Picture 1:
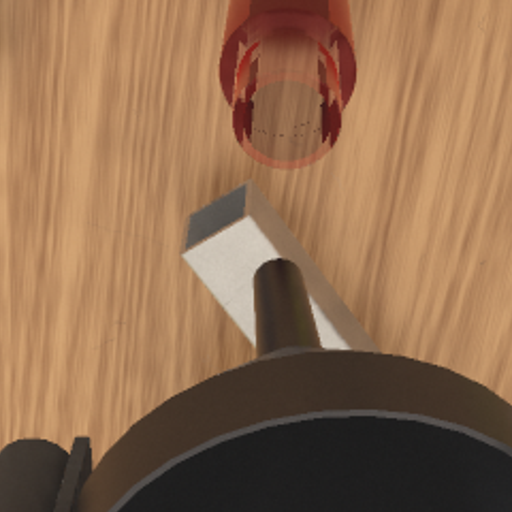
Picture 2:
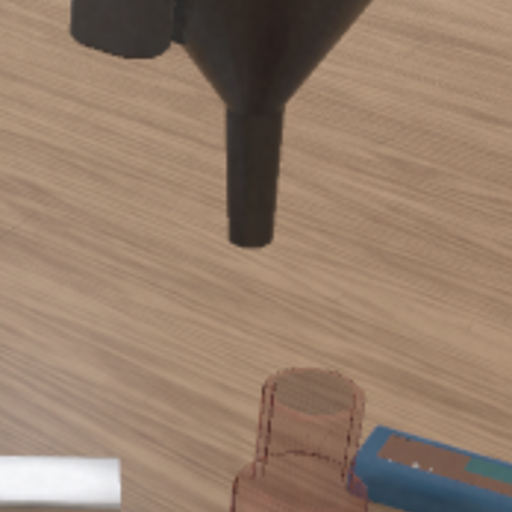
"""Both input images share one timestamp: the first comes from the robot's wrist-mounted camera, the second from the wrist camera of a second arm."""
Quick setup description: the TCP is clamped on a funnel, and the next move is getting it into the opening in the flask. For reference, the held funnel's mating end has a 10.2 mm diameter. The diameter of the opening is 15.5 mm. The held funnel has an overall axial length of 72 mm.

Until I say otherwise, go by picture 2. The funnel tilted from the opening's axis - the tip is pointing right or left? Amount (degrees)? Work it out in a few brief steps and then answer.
Tip at [250, 237]
30 mm back along its center line: [255, 78]
If it were straight, that would be at [266, 72]
The difference has a component of 9.8 px left
At about 5.99 px/mm, that's 9.8 / 5.99 = 1.6 mm
Its rear end leans asin(1.6 / 30) = 3° that way, so its tip points right
Answer: 3 degrees right

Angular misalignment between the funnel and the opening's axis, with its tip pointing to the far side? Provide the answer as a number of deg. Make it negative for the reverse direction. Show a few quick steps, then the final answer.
Tip at [250, 237]
30 mm back along its center line: [255, 78]
If it were straight, that would be at [266, 72]
The difference has a component of 5.2 px to the near side
At about 2.12 px/mm, that's 5.2 / 2.12 = 2.5 mm
Its rear end leans asin(2.5 / 30) = 5° that way, so its tip points to the far side
Answer: 5

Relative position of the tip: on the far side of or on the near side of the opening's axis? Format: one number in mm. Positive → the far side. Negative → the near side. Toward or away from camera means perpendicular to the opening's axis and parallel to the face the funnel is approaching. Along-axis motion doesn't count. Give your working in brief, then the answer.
Picture 2: tip at [250, 237], opening at [314, 392]
Picture 1: tip at [278, 280], opening at [286, 121]
Let g be the gap along the axis, d the offset away from picture 2's camera, and s the offset to the right in picture 2
s ≈ -14.7 mm
In picture 2 it looks 26.1 mm out along the axis: 0.86 g + 0.51 d + 0.02 s = 26.1
In picture 1 it looks -0.9 mm across the axis (right is positive): -0.9 d - 0.43 s = -0.9
Solving: g = 25.9 mm, d = 8.0 mm
Answer: 8.0
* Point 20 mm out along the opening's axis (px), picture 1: [285, 171]
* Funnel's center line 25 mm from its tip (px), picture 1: [292, 372]
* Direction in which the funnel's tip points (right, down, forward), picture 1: [-0.10, -0.48, 0.87]
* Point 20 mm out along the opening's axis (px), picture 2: [327, 295]
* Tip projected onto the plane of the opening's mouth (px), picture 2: [238, 362]
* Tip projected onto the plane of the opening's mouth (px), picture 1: [280, 205]

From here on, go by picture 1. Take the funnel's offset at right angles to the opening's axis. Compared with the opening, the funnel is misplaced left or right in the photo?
Left

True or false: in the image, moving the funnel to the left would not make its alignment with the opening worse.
False

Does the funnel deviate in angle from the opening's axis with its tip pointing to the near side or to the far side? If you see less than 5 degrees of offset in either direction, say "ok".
ok

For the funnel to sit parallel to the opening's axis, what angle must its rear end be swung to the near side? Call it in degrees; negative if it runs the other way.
1
